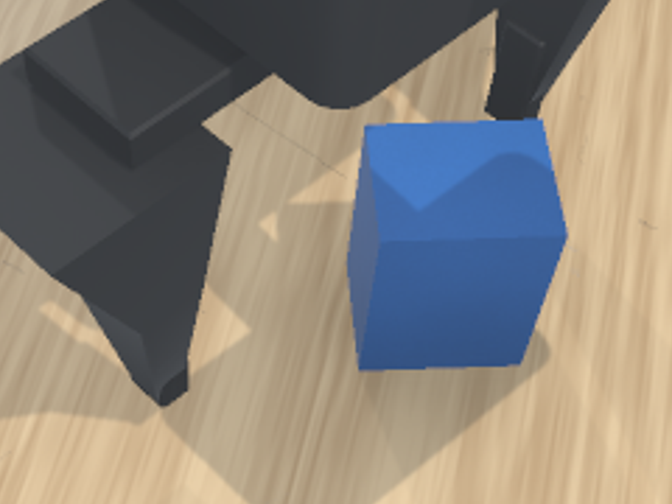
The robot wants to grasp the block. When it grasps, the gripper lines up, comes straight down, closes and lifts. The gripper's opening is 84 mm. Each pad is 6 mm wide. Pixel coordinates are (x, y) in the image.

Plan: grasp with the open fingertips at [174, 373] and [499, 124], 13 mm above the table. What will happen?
It slips out as the fingers close.
